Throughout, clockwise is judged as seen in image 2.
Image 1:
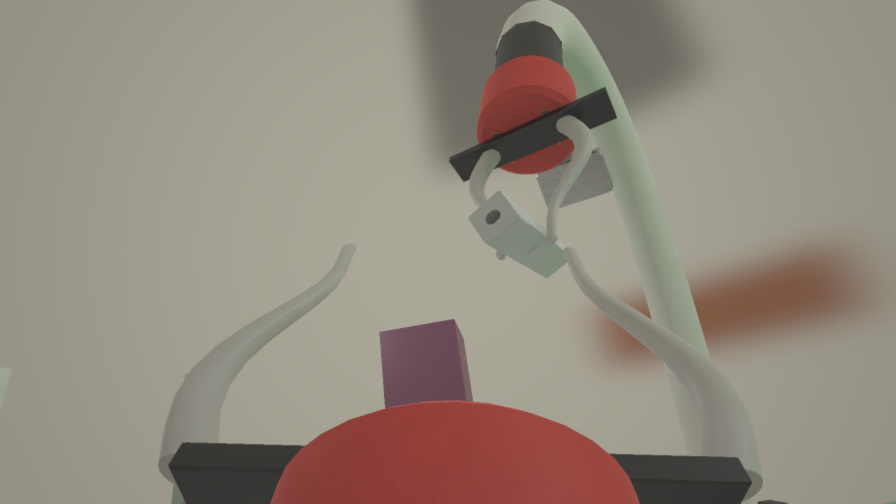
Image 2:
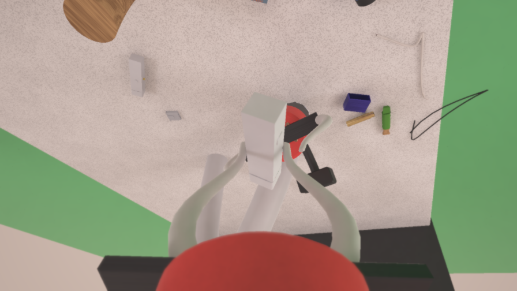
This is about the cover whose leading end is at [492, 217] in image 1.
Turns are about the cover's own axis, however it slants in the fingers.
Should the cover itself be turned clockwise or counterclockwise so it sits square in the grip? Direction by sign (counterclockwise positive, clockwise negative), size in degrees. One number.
+24.0
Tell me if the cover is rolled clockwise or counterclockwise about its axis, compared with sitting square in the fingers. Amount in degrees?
Clockwise, 24.0 deg
